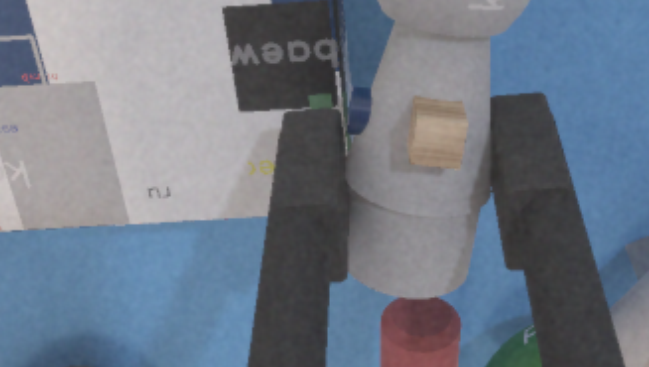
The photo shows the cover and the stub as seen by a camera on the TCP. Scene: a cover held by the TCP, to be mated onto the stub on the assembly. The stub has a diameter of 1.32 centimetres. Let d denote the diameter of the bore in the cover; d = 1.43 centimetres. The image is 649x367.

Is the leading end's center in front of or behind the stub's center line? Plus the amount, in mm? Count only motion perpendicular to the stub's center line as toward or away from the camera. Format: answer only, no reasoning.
in front, 0.4 mm
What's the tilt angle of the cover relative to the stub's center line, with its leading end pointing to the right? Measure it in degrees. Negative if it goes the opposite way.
-6
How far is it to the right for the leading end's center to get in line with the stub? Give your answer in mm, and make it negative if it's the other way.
3.2
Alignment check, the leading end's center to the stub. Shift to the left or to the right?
right
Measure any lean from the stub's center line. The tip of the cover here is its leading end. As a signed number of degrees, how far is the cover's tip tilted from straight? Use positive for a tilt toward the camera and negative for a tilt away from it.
+8°
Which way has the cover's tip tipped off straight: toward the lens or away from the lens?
Toward the lens, by 8°.
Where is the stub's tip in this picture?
[421, 314]
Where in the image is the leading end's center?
[403, 260]
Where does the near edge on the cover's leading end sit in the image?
[402, 298]
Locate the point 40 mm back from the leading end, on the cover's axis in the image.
[443, 18]
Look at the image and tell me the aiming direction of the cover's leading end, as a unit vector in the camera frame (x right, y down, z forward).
[-0.13, 0.93, 0.33]
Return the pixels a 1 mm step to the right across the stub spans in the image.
6.1
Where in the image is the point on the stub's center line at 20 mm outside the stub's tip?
[426, 215]
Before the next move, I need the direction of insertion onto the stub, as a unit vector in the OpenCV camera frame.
[-0.02, 0.89, 0.46]
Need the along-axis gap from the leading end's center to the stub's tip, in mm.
11.4 mm
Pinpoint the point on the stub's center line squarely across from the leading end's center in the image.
[423, 259]
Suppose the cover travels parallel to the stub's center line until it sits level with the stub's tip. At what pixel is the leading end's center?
[401, 314]
